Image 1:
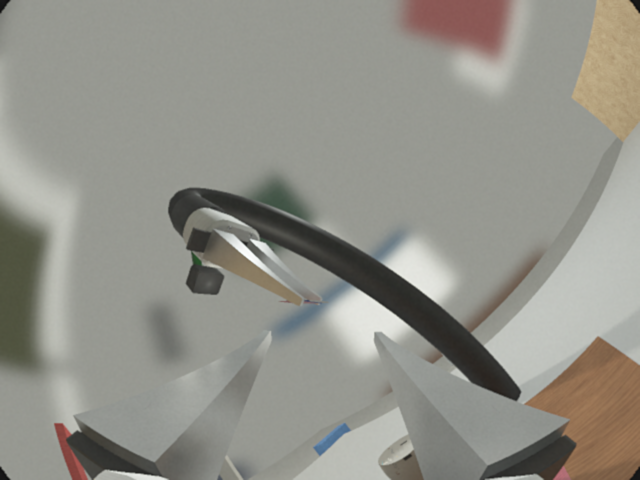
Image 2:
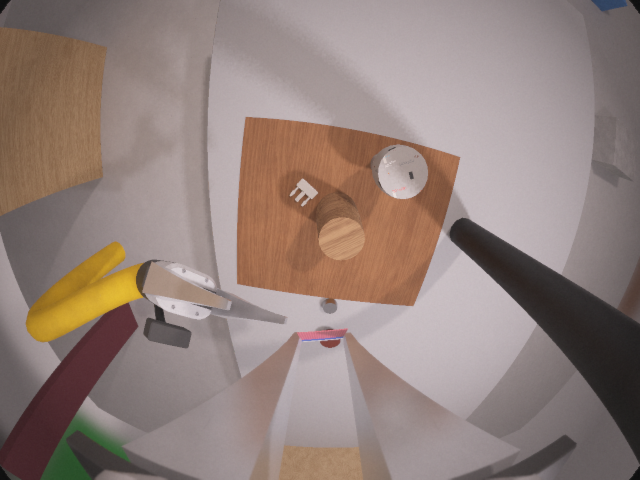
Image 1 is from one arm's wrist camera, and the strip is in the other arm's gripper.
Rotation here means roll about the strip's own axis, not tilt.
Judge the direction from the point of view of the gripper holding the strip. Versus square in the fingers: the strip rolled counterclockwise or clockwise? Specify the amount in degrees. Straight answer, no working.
Counterclockwise, 5°

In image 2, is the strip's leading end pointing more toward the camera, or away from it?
Away
